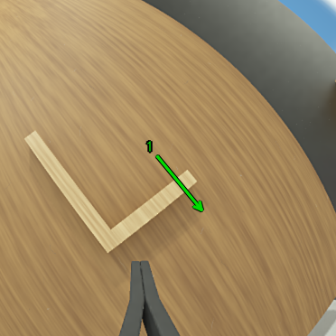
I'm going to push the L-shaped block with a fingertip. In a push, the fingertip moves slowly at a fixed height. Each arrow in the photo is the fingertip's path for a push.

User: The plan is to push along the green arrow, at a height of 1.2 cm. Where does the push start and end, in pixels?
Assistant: From [157, 156] to [201, 209]

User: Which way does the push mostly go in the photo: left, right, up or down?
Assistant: down

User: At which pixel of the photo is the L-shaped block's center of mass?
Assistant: [101, 194]

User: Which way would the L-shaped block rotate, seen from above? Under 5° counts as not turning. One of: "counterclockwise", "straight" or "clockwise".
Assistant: clockwise
